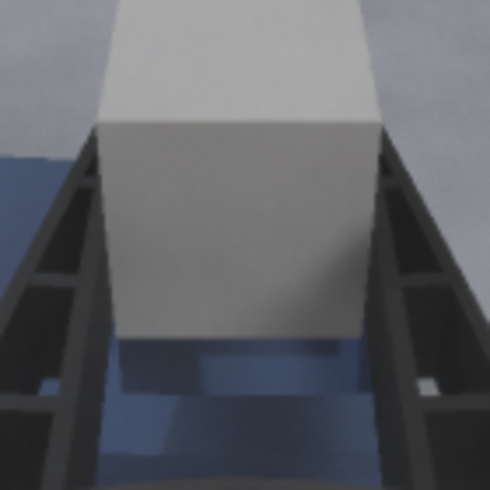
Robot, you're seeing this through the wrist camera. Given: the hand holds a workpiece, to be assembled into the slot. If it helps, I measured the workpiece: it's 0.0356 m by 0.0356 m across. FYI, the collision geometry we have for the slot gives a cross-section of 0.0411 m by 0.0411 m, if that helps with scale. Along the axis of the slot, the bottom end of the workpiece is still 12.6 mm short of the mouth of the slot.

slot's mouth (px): [240, 297]
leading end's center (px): [238, 258]
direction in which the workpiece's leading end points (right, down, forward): [0.00, 0.86, 0.50]
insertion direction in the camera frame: [-0.13, 0.82, 0.55]
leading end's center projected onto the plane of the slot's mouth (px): [228, 310]
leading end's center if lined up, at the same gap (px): [251, 245]

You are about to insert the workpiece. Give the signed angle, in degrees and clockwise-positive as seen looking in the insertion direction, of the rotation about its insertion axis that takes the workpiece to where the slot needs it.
-6°

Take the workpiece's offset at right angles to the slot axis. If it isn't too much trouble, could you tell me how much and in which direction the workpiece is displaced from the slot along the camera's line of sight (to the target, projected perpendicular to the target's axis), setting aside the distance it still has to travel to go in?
3.4 mm toward the camera

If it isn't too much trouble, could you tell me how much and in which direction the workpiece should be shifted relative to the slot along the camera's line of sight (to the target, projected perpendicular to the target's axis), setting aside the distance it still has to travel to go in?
3.4 mm away from the camera

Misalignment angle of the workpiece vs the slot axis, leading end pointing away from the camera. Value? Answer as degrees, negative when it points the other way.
-3
